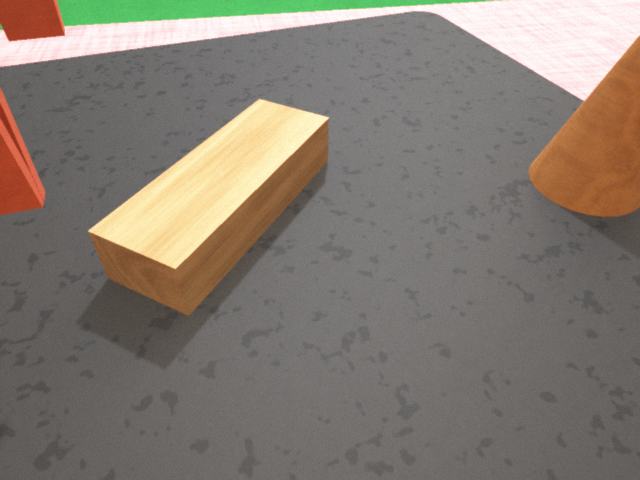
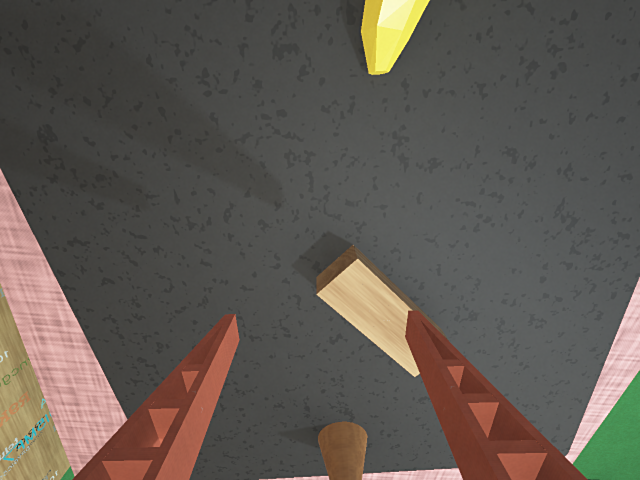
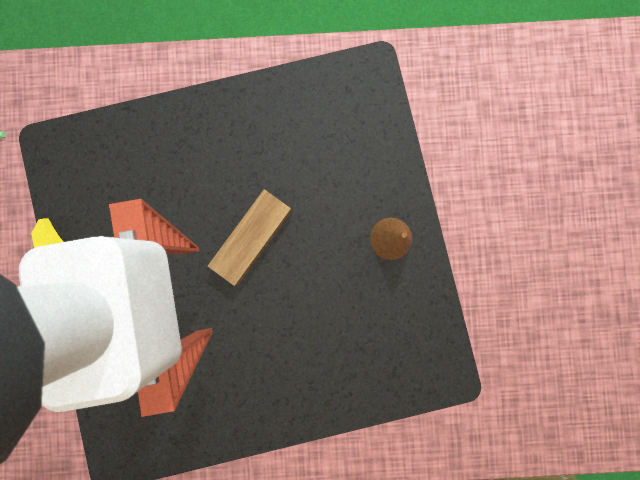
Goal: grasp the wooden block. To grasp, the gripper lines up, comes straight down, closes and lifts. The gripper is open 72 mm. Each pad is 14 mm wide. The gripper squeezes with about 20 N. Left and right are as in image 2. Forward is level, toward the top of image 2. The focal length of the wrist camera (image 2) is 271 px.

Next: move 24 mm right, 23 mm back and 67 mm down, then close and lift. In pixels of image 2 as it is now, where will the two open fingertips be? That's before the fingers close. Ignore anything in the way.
[302, 288] and [407, 286]

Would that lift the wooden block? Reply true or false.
true
